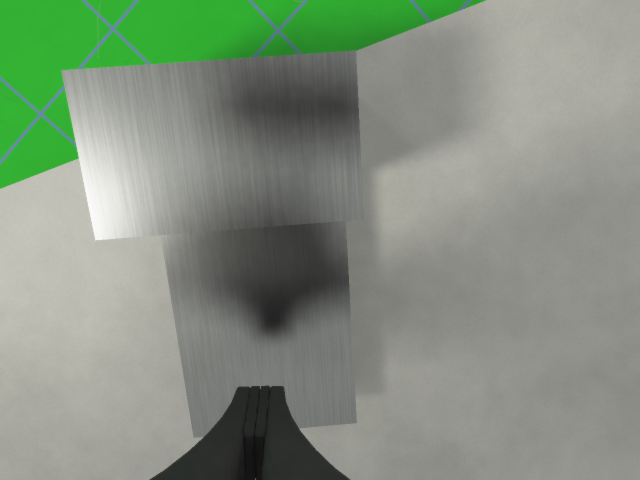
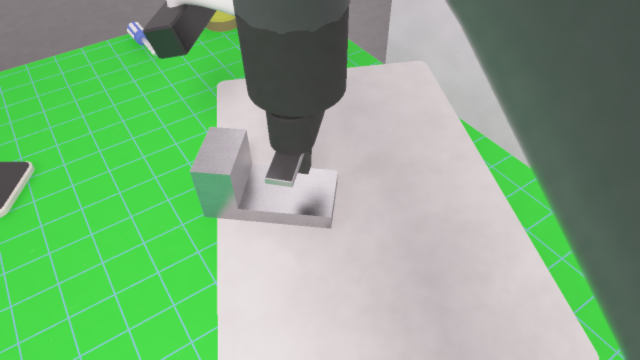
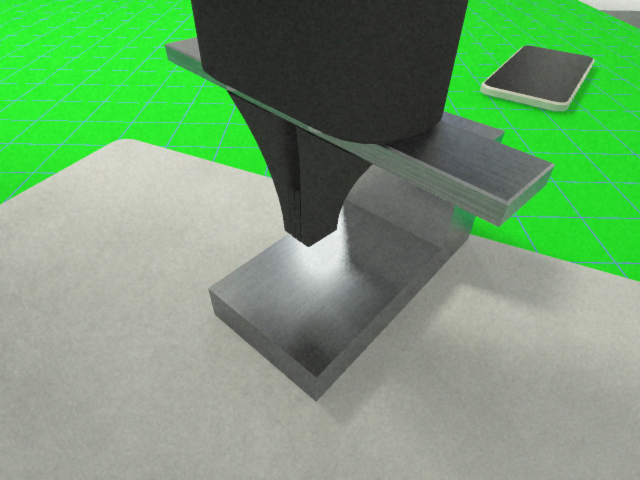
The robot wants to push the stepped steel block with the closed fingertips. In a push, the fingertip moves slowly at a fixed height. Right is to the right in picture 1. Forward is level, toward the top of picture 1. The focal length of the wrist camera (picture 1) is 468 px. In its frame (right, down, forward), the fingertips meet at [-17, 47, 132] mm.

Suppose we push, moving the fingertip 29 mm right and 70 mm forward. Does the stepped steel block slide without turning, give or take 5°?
No
